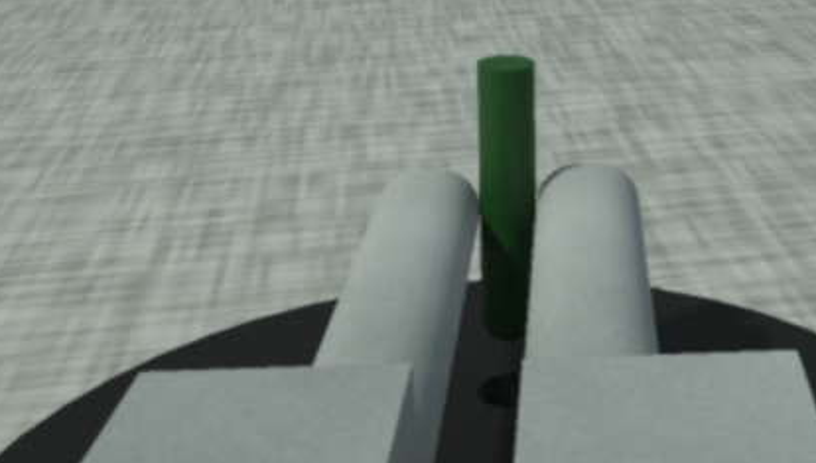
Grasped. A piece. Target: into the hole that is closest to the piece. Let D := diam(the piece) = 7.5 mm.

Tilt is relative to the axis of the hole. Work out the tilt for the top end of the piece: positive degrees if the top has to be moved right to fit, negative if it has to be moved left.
-2°
